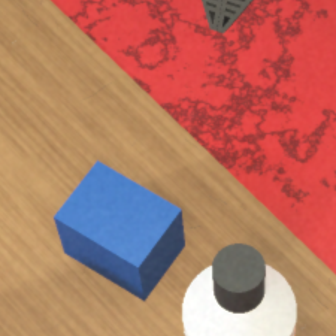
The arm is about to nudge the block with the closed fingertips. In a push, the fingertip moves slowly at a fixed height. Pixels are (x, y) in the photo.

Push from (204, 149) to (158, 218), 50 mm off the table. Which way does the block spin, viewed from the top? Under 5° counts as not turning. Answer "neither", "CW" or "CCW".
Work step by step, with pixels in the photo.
In the photo, it goes mostly down.
The center of mass is at (121, 231). Projected to the push's height, it's at (118, 216).
The push's line passes right of the center of mass.
Pushing down, right of the center of mass, turns it clockwise.
Answer: CW
